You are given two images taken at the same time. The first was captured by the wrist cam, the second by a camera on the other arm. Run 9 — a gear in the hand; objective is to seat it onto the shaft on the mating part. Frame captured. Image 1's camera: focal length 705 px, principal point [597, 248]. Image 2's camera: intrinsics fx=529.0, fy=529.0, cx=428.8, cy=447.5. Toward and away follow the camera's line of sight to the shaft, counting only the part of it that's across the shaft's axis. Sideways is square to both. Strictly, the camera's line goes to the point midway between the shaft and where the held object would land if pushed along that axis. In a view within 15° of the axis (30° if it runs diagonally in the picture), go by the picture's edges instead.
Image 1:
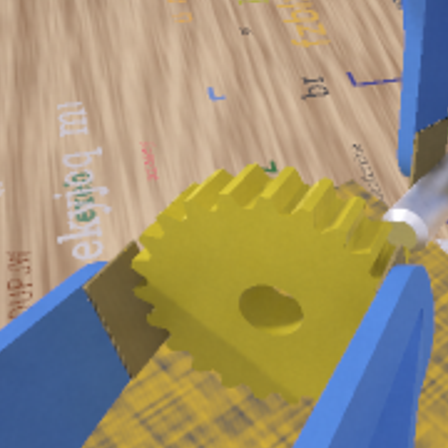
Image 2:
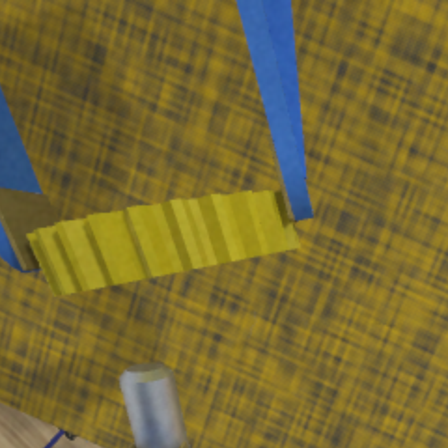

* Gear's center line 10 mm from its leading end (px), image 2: [169, 223]
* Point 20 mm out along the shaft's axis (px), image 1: [359, 279]
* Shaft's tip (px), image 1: [400, 235]
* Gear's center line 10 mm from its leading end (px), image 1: [274, 304]
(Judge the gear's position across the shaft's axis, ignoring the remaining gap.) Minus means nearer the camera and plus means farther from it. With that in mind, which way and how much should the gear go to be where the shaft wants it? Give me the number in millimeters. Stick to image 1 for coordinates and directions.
-9.3 mm
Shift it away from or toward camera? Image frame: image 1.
Toward
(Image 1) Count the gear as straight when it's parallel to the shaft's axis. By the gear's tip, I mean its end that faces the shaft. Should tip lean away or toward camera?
toward
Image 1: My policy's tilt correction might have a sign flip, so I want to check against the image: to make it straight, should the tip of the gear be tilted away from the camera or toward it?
The tip should be tilted toward the camera.
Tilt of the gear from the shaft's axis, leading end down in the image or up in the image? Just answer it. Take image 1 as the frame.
Up
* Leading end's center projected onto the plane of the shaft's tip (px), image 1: [347, 226]
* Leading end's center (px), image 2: [185, 270]
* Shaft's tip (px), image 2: [144, 367]
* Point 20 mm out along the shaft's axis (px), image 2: [124, 282]
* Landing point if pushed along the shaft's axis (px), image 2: [203, 365]
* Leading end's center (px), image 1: [294, 275]
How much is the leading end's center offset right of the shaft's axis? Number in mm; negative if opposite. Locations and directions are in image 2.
13.0
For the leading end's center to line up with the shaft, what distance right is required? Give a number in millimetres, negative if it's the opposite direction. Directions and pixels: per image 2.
-13.0
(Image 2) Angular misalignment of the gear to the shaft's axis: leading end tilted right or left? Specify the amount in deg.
8° right
